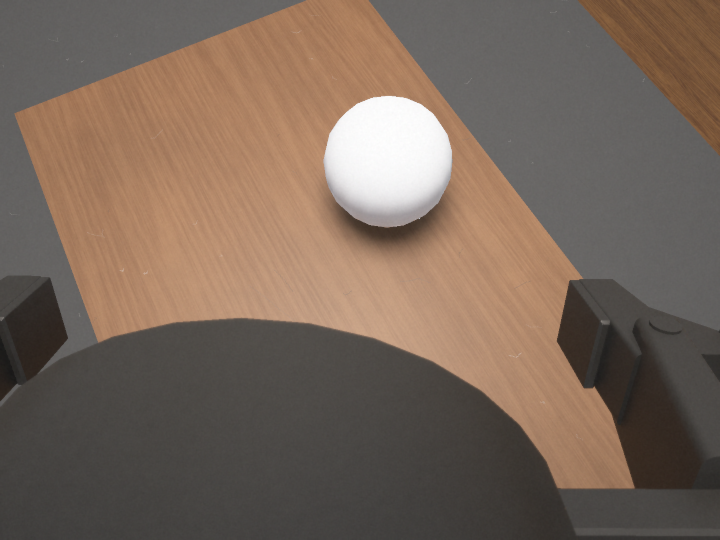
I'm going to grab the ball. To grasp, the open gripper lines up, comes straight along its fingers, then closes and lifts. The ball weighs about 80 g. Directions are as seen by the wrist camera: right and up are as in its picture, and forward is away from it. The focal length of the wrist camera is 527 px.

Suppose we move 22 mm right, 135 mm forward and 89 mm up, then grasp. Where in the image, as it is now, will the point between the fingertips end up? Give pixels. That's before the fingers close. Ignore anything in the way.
(387, 91)

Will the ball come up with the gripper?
No

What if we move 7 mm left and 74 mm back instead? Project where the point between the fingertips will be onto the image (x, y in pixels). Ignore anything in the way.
(67, 404)

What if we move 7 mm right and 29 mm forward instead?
(349, 300)

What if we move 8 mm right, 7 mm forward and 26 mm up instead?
(350, 186)

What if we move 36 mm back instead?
(286, 329)

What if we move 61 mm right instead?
(614, 309)

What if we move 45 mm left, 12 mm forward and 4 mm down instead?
(113, 322)

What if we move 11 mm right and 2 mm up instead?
(367, 300)
